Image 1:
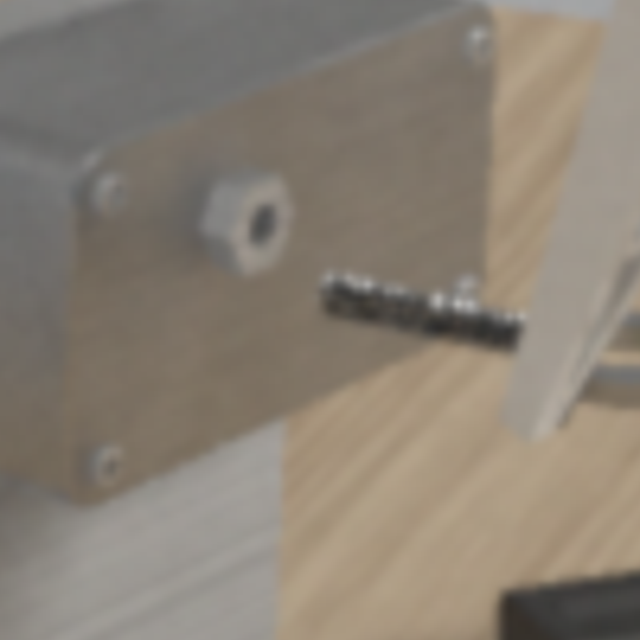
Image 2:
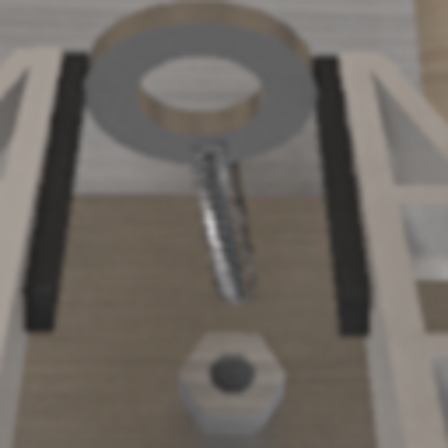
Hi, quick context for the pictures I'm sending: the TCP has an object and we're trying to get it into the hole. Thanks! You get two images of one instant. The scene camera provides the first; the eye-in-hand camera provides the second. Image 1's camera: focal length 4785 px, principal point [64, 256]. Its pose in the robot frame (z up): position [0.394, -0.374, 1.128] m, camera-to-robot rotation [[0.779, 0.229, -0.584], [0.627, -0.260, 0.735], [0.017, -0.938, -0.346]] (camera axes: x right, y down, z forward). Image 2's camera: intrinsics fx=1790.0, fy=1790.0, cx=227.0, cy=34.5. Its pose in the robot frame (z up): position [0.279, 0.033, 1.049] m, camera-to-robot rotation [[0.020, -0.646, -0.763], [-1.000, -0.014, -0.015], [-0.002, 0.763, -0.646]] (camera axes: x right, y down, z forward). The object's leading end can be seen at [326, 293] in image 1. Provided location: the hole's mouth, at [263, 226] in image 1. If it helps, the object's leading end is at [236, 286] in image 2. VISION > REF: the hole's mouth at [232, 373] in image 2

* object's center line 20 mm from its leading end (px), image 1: [489, 329]
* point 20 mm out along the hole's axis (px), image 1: [411, 268]
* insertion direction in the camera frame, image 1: [-0.78, -0.23, 0.58]
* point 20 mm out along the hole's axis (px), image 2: [236, 276]
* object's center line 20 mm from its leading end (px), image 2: [218, 182]
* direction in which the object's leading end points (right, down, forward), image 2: [0.10, 0.63, 0.77]
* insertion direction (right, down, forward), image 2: [-0.02, 0.65, 0.76]
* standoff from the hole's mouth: 0.92 cm
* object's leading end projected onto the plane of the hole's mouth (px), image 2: [234, 329]
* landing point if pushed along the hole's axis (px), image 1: [259, 274]

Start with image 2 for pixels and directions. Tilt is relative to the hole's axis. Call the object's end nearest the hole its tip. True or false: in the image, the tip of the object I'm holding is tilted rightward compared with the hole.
True

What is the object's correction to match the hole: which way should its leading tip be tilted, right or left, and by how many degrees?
Left, 7 degrees

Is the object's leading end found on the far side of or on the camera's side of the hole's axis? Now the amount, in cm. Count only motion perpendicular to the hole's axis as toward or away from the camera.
0.56 cm to the far side

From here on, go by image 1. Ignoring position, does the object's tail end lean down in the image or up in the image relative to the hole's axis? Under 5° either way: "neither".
neither
